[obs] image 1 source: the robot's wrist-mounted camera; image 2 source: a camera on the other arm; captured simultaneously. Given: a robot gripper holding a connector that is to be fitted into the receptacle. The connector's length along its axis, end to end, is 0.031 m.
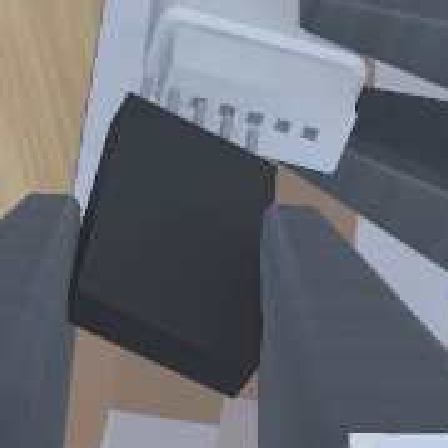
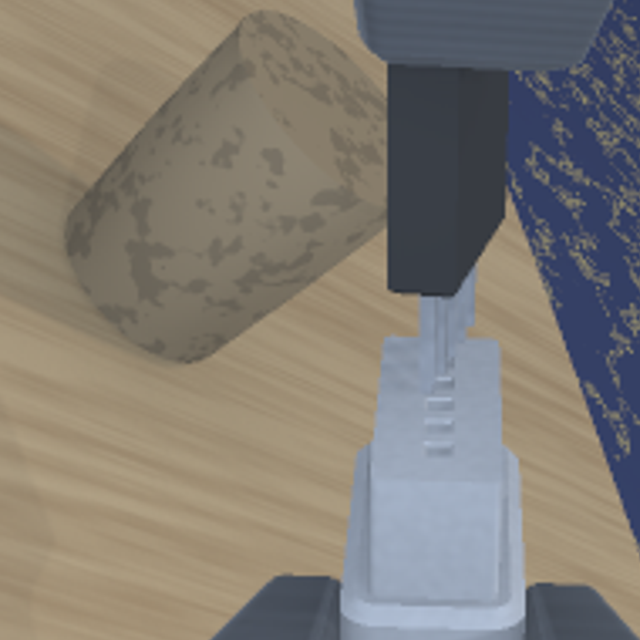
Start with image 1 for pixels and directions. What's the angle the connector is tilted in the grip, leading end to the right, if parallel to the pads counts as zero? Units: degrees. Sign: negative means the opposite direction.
5
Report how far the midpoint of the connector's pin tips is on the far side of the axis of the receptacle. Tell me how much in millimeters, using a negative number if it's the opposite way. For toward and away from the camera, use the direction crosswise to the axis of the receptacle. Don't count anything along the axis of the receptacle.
-1.7
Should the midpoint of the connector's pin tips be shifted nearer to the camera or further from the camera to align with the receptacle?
further
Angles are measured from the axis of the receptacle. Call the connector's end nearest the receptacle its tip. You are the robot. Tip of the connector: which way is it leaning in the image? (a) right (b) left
a
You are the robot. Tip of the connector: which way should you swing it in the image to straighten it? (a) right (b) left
b
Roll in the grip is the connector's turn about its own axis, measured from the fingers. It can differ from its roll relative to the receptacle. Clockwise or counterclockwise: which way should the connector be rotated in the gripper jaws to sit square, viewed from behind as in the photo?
Counterclockwise
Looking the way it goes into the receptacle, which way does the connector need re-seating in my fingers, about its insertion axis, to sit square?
Counterclockwise
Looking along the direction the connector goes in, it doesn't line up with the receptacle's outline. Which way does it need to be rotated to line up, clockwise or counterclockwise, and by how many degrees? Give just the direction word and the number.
counterclockwise 12
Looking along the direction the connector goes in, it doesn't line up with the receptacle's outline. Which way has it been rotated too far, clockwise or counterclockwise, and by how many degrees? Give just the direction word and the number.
clockwise 12
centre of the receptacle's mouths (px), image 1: [254, 120]
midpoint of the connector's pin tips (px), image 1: [201, 104]
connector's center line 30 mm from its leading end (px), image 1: [158, 339]
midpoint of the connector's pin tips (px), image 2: [448, 356]
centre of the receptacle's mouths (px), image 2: [439, 403]
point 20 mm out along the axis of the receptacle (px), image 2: [451, 36]
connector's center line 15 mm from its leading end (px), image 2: [452, 90]
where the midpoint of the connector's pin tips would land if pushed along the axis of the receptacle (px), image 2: [448, 364]
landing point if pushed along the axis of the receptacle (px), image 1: [201, 101]
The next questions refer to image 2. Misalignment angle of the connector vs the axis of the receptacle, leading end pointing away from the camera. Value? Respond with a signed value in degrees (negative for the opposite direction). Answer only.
-4
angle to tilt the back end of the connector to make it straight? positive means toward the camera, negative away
+4°
